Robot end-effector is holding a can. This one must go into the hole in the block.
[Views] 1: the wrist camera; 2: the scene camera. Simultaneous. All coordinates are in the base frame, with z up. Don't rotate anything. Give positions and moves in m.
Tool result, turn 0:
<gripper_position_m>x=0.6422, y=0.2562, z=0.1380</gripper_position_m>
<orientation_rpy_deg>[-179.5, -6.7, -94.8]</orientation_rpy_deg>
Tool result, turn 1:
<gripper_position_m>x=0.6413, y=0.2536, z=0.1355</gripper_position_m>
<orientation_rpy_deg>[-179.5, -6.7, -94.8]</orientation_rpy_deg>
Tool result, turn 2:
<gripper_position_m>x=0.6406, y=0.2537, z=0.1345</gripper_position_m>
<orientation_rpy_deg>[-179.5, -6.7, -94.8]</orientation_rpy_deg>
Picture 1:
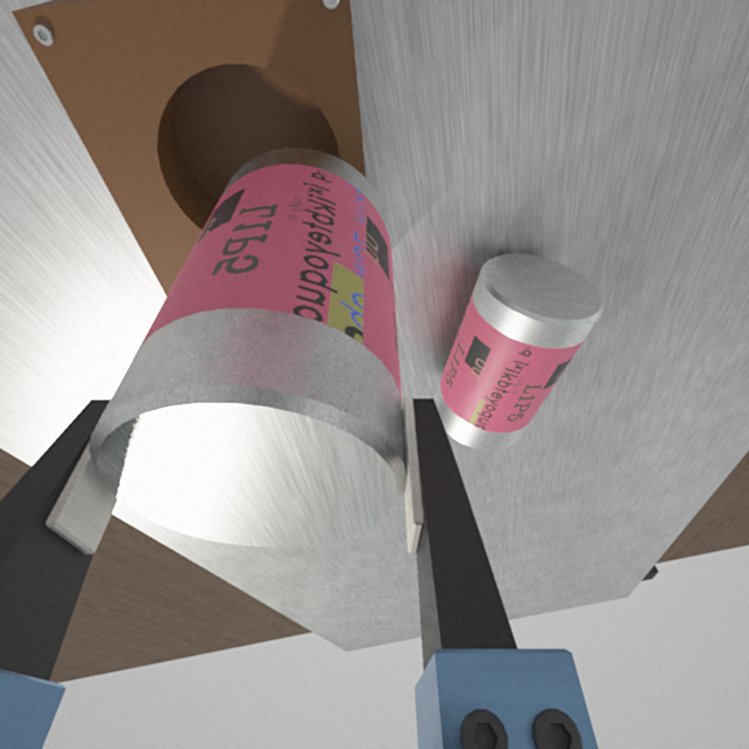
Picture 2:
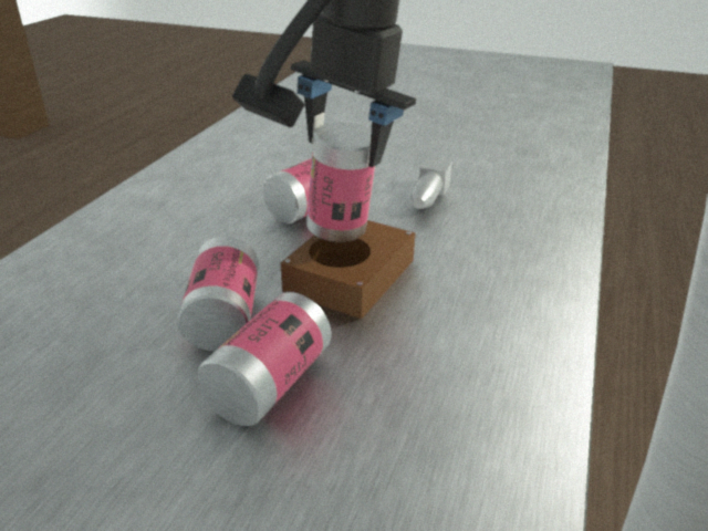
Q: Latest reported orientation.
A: [-179.5, -6.7, -94.8]
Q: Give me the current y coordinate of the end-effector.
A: 0.2537
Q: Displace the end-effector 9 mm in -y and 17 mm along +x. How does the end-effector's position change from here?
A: x=0.0170, y=-0.0090, z=0.0000
